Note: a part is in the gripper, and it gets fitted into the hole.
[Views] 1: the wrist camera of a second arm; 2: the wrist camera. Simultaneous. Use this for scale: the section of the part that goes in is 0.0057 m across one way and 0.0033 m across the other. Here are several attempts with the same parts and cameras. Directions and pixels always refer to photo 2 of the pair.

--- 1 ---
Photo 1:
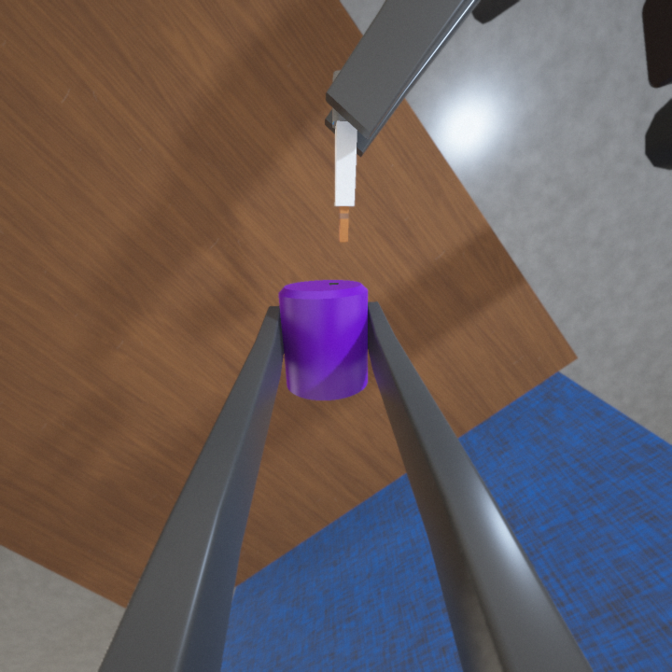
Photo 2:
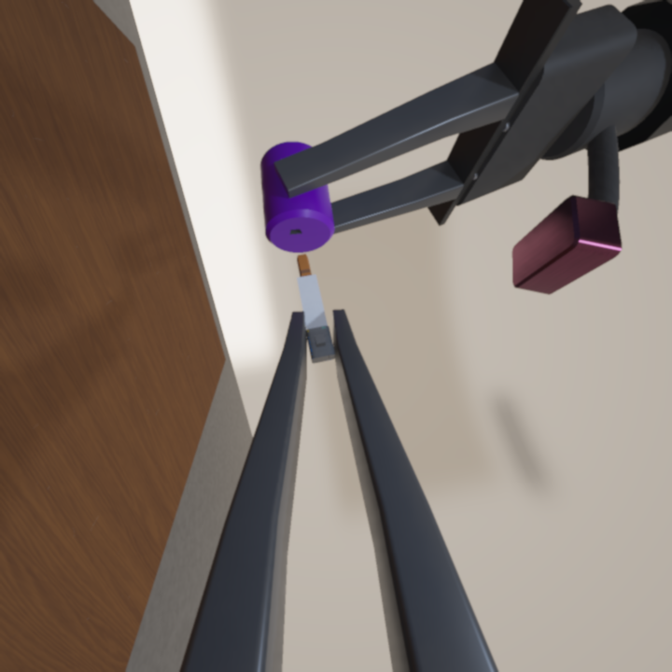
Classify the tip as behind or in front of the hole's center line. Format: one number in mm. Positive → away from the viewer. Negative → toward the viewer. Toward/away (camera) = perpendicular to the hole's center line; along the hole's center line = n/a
-4.3

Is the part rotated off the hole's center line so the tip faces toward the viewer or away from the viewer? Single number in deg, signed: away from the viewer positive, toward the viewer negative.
3

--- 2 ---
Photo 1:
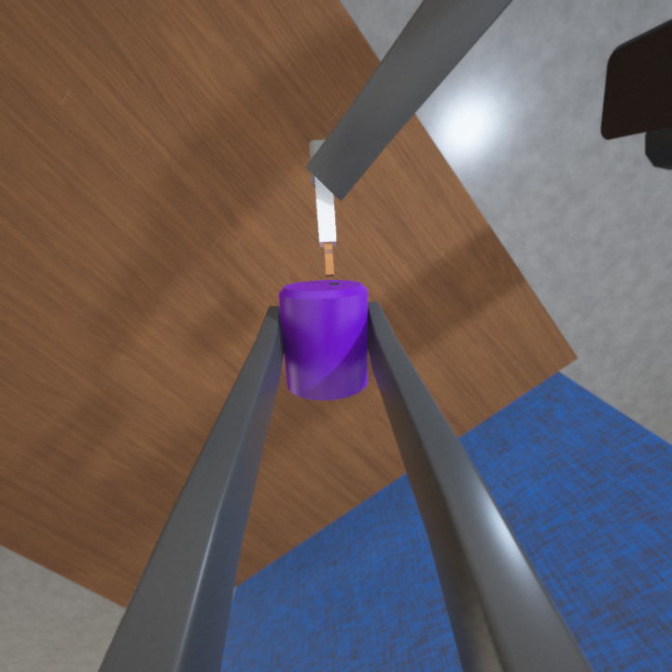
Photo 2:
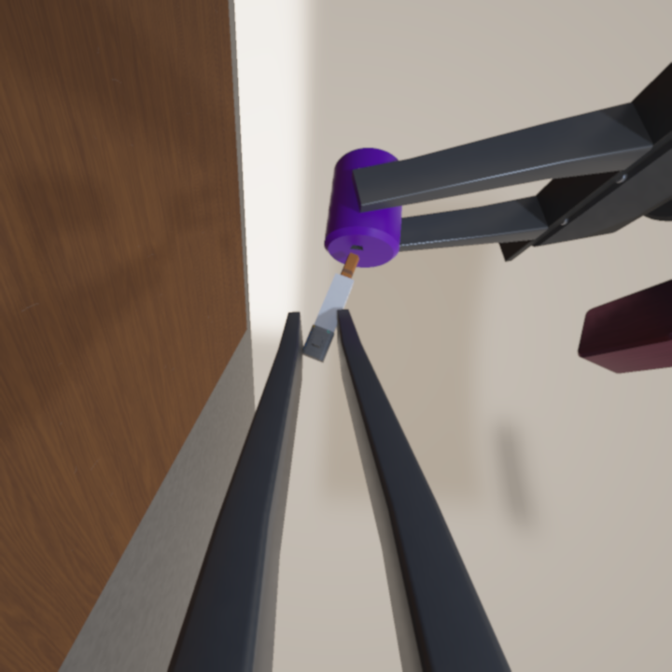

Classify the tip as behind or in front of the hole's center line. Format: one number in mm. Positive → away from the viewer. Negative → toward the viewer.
1.4

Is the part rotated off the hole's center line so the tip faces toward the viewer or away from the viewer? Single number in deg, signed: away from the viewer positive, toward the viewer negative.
-1

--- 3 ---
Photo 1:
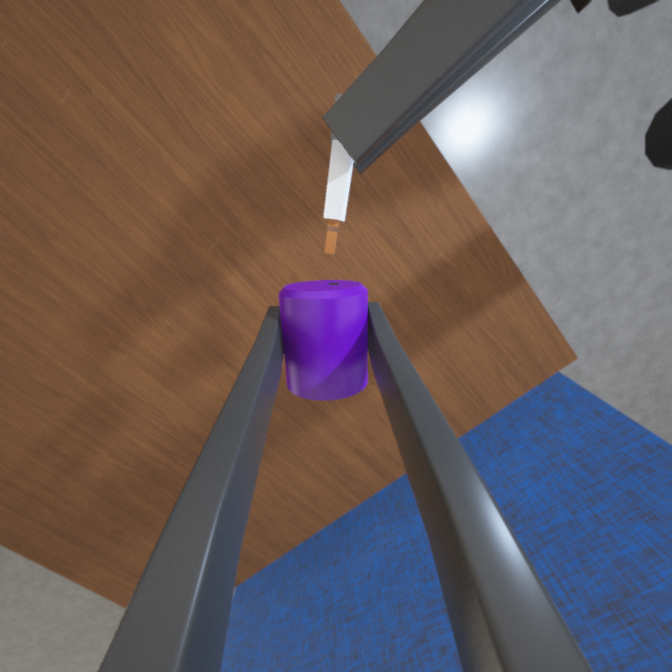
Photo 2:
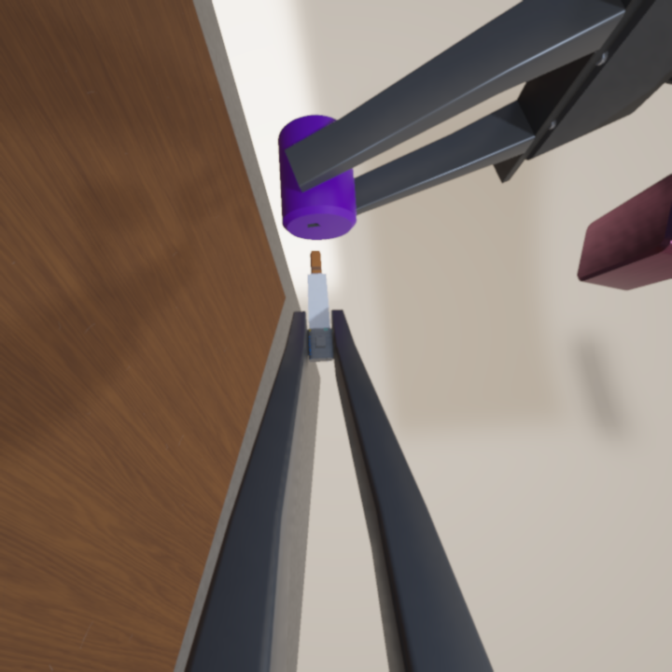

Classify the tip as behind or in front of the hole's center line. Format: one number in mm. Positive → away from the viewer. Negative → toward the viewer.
1.2

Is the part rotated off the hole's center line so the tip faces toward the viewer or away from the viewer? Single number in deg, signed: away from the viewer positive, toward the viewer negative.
10
